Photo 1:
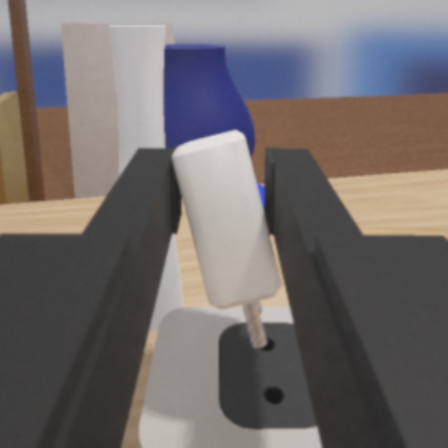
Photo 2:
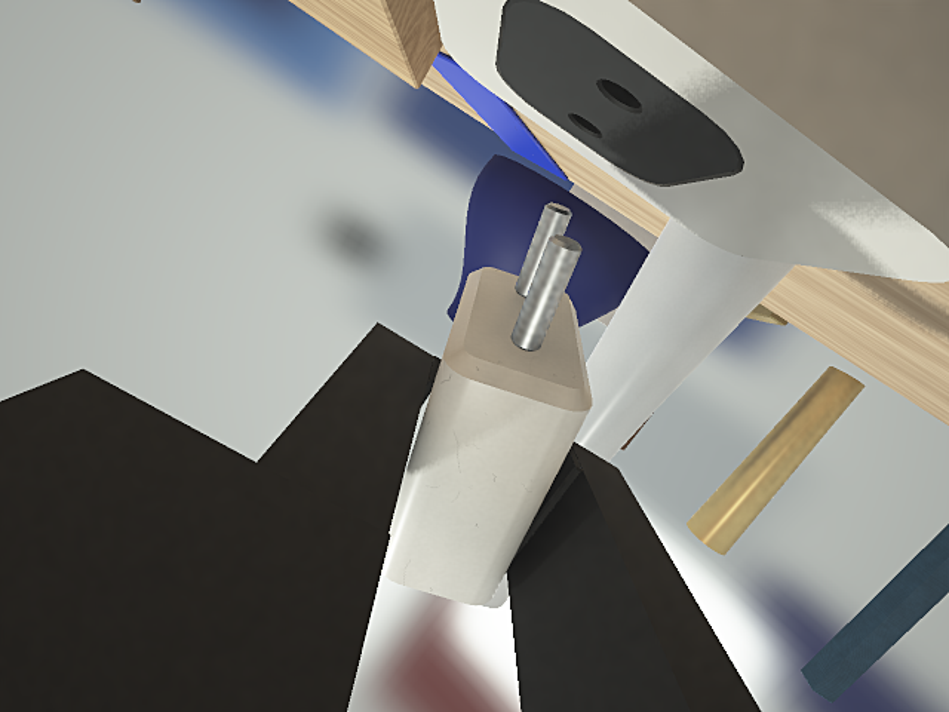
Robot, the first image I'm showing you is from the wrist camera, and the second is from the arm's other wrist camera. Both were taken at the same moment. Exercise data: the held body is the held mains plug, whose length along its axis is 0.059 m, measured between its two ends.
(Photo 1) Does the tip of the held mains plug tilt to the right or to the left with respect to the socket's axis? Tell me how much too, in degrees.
16° right
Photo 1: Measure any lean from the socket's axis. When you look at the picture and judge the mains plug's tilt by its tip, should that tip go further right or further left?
The tip should go further left.
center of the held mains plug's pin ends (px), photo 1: (258, 328)
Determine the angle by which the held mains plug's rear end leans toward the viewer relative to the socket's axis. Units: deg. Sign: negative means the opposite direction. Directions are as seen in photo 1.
-13
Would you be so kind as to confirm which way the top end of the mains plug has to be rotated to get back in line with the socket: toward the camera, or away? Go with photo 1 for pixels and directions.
Toward
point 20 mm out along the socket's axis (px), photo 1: (271, 311)
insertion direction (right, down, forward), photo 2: [0.54, -0.81, -0.23]
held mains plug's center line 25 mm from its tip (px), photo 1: (237, 247)
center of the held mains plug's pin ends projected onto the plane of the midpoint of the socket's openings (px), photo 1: (257, 366)
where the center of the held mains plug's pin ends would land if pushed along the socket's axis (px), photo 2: (622, 131)
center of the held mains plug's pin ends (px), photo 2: (563, 221)
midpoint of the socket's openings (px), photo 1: (269, 367)
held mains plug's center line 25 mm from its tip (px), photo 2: (504, 369)
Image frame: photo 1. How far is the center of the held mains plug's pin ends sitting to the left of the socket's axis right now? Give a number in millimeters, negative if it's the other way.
4
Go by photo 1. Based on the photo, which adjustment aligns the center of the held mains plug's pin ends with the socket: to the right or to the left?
right
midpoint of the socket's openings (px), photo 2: (599, 113)
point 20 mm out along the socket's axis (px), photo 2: (514, 245)
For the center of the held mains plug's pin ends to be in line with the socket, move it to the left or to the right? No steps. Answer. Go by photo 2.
left
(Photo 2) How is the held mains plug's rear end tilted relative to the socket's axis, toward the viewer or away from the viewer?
away
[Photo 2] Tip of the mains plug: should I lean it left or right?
Right.
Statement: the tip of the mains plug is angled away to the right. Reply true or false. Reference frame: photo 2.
false
